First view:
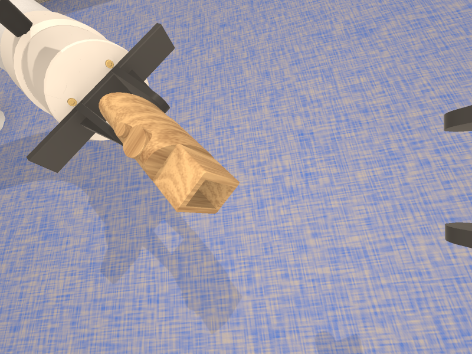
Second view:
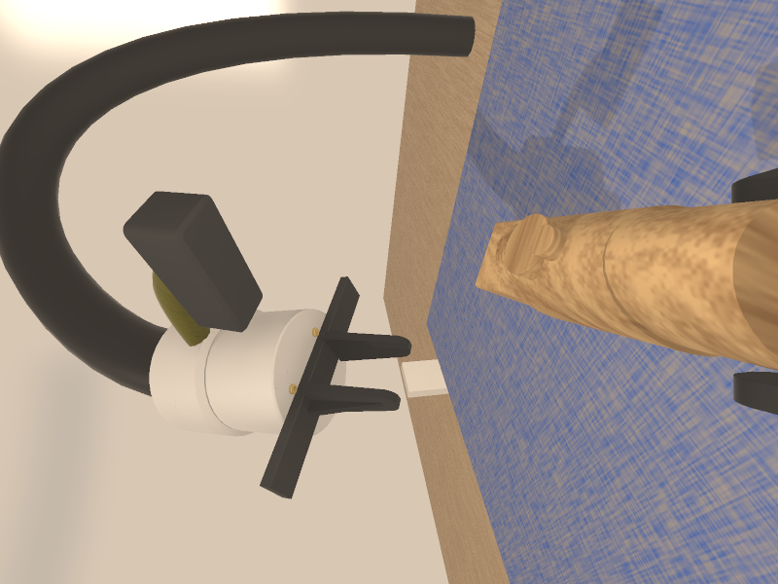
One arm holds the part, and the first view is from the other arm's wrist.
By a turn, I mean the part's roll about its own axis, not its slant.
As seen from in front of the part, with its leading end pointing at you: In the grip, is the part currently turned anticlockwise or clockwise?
Anticlockwise
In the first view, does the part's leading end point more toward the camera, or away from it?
Toward
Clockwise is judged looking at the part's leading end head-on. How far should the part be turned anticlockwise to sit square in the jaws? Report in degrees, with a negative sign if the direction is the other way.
-17
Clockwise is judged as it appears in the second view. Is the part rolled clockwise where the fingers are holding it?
Yes
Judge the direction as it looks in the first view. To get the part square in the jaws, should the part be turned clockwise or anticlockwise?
Clockwise
